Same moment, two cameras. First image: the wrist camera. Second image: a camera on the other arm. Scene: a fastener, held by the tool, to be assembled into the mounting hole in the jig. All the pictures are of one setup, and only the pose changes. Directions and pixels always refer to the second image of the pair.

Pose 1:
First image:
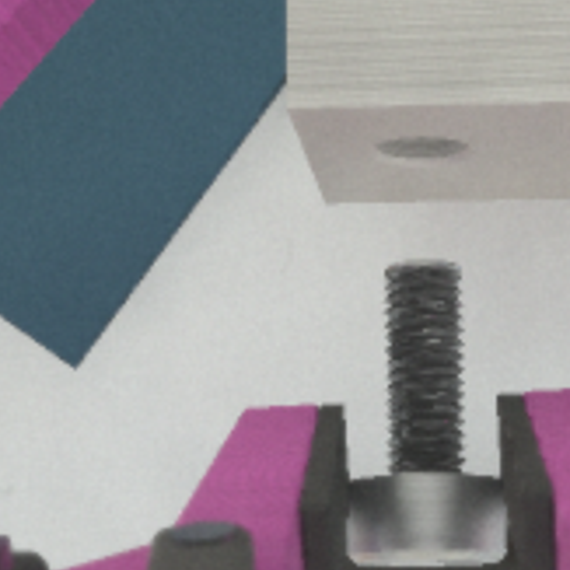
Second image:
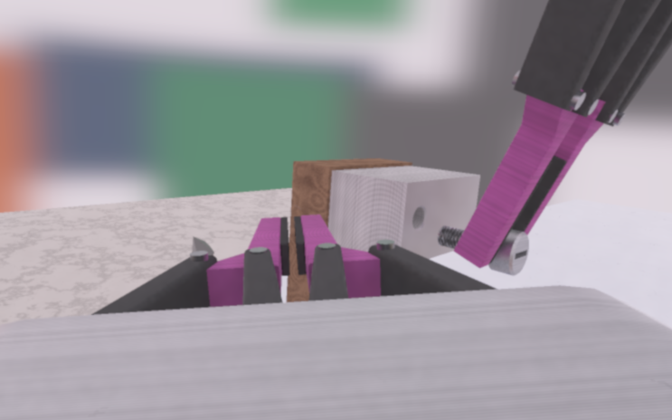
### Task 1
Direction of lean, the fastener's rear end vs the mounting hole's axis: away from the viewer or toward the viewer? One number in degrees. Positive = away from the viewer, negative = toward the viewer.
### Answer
0
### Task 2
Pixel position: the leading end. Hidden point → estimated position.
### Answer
[442, 235]
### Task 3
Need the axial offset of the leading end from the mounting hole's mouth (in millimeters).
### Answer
10

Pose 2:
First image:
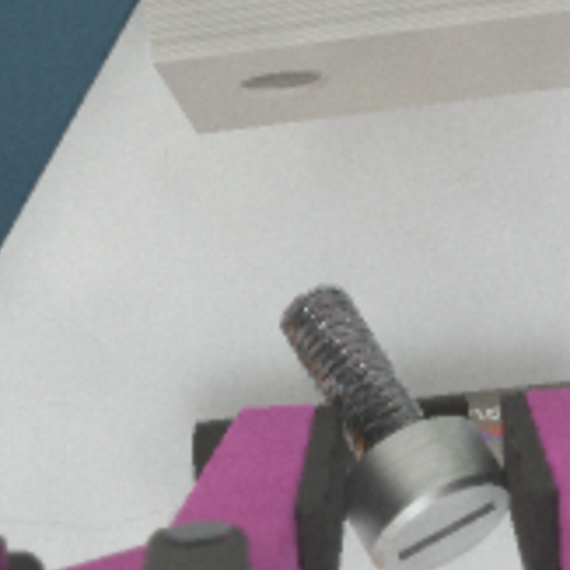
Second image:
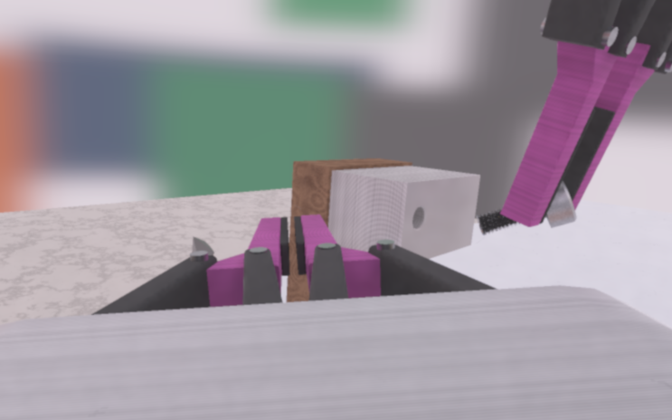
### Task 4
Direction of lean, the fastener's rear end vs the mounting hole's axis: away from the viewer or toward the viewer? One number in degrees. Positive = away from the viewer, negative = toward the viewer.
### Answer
18
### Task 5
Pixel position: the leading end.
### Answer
[479, 225]
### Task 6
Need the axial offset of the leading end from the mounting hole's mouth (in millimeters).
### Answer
24
